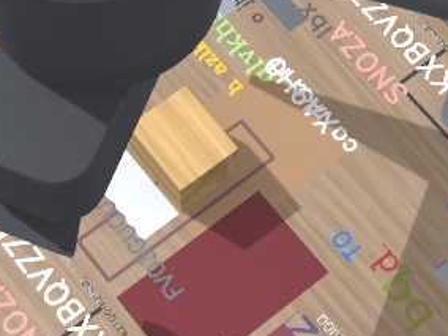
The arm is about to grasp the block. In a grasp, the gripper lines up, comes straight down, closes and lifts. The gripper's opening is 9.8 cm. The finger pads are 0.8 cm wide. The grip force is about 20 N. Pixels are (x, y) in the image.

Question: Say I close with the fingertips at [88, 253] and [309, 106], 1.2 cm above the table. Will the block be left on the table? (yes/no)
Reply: no
